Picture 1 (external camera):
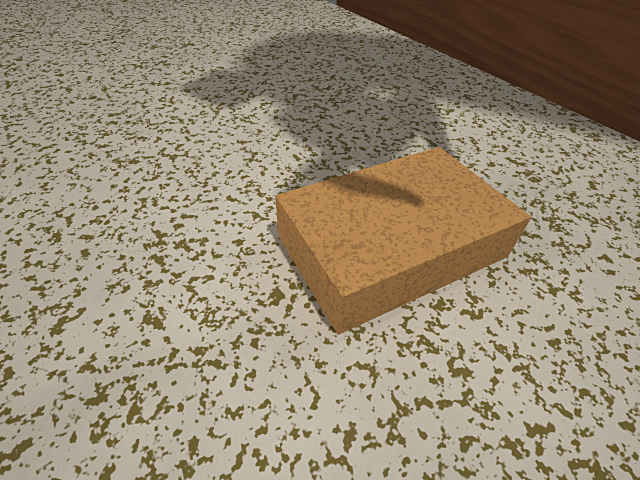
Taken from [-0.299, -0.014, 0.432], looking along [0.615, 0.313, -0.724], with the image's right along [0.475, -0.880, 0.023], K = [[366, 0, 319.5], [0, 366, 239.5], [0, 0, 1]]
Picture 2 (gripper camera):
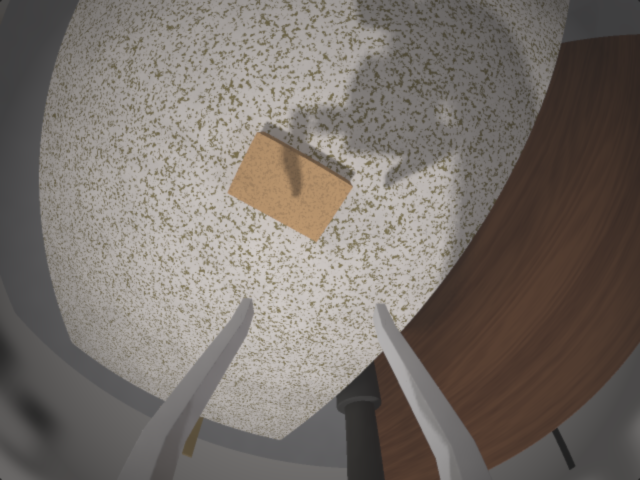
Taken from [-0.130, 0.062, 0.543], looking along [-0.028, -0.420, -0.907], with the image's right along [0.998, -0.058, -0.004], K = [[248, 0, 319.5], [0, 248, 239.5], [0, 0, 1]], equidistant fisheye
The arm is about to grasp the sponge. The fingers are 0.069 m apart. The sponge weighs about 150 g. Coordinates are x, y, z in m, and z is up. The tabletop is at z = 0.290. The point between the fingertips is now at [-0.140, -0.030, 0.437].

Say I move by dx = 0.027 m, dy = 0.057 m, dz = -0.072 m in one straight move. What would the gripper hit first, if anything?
Nothing

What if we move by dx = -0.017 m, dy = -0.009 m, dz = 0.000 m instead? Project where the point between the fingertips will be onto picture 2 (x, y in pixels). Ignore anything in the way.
[286, 322]

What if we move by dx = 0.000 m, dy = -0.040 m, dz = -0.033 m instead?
[318, 320]

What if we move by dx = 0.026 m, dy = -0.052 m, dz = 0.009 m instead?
[357, 373]

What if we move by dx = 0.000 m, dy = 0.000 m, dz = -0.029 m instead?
[314, 281]
